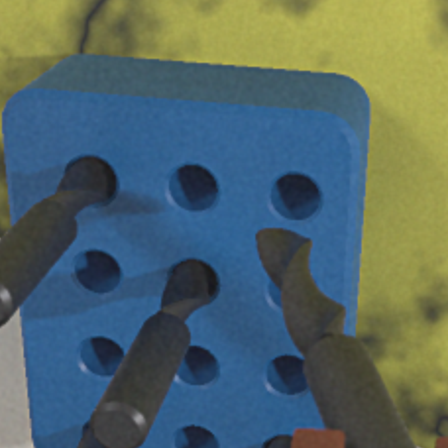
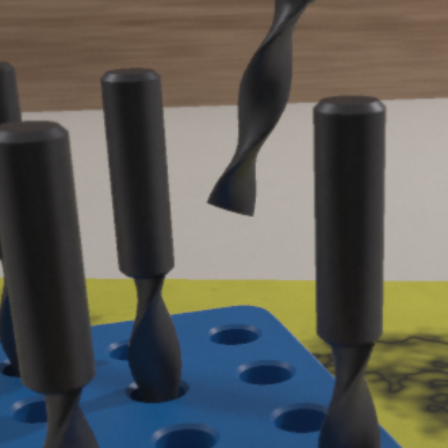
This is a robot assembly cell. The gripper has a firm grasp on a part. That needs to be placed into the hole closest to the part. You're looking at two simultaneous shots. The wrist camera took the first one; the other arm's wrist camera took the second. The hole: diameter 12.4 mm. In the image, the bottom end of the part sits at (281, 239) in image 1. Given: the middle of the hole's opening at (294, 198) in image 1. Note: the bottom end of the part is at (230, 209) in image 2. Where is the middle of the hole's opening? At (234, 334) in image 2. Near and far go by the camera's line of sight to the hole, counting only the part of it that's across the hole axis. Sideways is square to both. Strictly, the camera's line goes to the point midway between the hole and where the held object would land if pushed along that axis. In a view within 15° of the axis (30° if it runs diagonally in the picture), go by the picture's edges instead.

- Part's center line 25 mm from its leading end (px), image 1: (304, 292)
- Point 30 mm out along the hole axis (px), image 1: (276, 246)
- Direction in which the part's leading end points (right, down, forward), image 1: [-0.23, -0.47, 0.85]
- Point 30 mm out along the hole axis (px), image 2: (228, 219)
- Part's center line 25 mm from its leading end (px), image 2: (259, 108)
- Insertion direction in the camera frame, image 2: [0.02, 0.91, 0.42]
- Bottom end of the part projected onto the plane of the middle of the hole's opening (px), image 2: (236, 330)
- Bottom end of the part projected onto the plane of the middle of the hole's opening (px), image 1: (300, 189)

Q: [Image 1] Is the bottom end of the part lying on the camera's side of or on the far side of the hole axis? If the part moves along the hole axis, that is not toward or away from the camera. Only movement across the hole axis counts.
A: Camera's side
